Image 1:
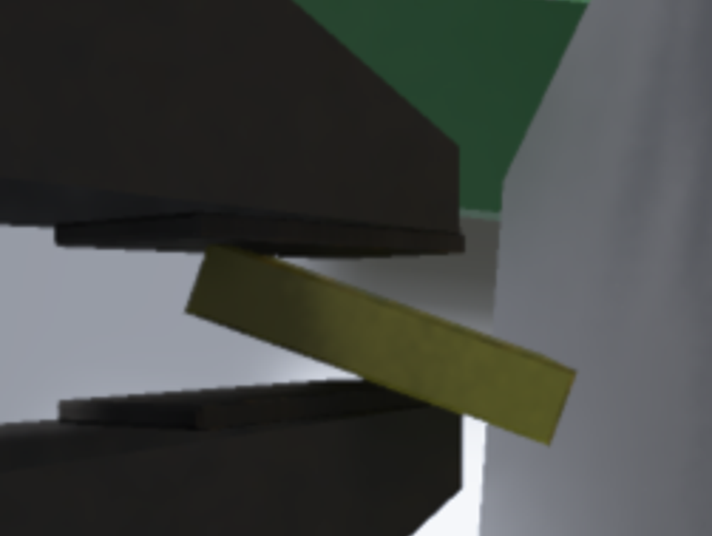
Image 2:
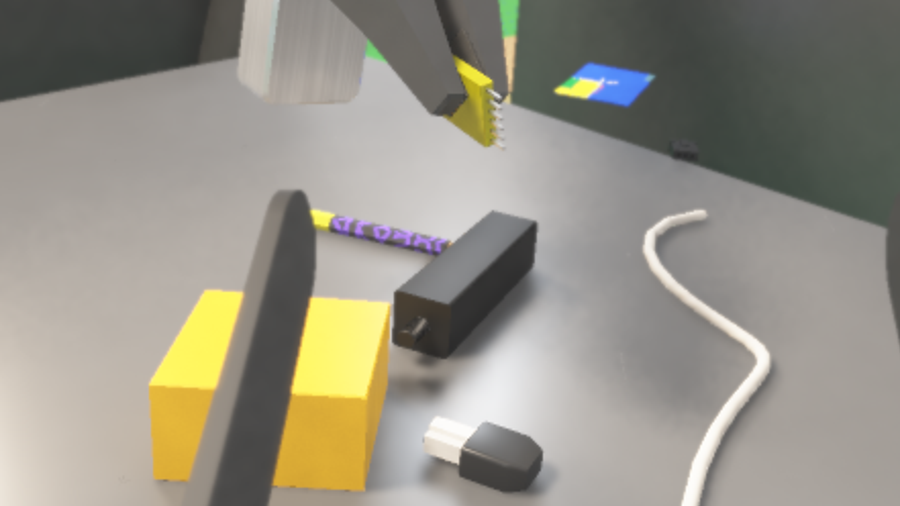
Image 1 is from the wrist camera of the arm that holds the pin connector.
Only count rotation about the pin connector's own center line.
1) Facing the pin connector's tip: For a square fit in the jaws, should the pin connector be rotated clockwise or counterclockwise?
Clockwise
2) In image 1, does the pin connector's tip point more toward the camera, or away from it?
Away
